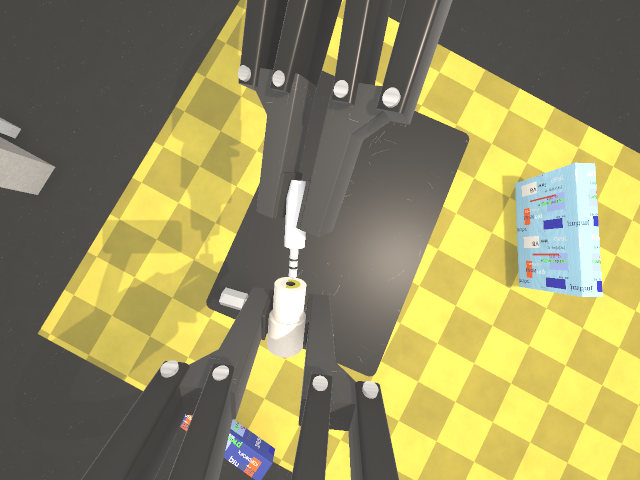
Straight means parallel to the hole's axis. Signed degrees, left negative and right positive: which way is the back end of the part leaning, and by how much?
-1.6°
